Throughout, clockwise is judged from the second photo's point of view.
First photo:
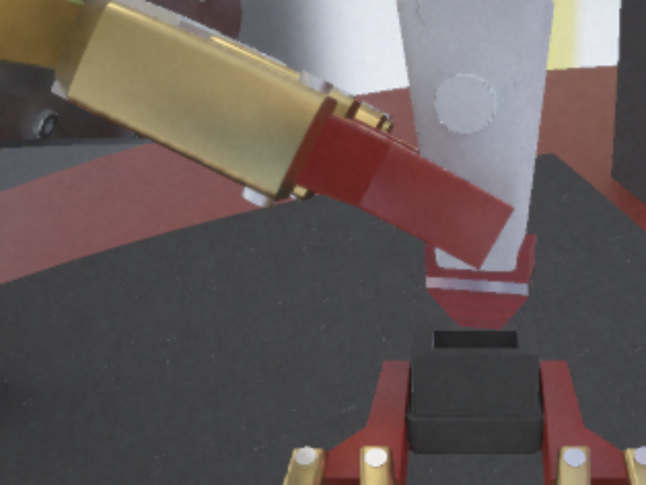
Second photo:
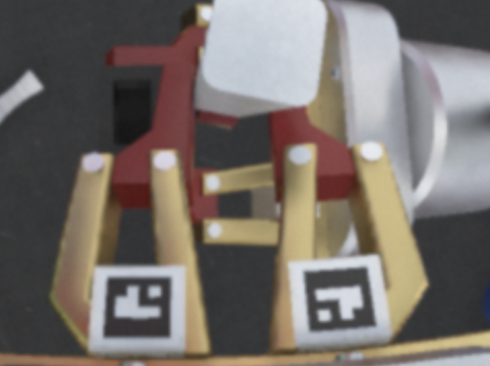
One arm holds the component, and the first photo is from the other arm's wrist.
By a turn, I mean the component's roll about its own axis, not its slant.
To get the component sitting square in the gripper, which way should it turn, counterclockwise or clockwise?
counterclockwise
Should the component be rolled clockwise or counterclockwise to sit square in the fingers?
counterclockwise
